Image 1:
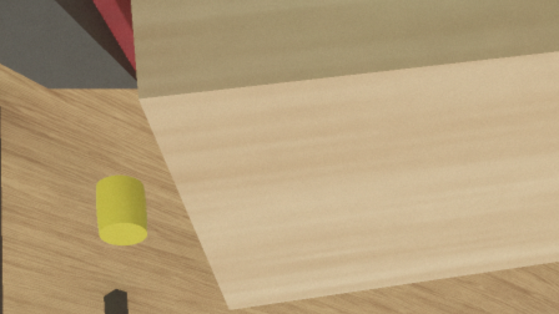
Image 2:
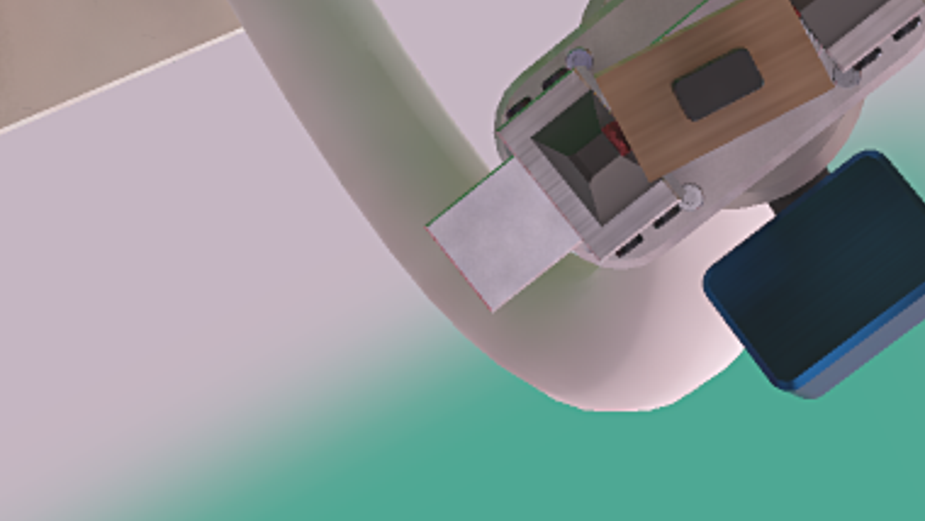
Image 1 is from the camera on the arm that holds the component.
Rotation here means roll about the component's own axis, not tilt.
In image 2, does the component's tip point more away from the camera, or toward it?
Toward
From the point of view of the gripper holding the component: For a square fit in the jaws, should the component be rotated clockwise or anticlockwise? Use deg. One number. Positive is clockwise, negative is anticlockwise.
12
